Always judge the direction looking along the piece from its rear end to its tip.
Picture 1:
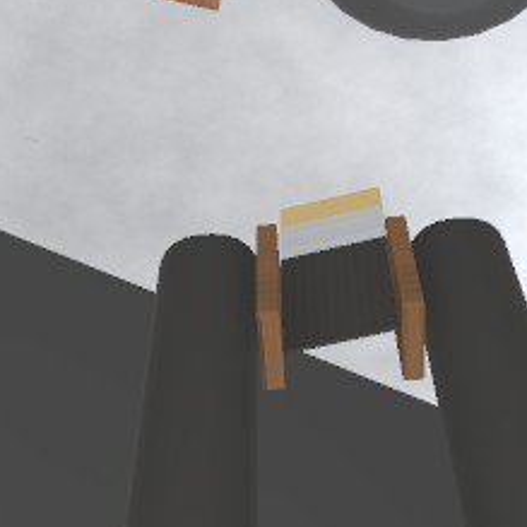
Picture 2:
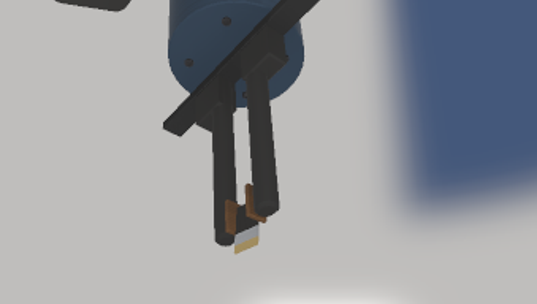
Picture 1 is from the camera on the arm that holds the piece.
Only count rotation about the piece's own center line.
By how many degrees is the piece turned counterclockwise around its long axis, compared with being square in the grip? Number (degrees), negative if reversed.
12.6
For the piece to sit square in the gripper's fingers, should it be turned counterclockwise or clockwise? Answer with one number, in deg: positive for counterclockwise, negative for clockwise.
-12.6
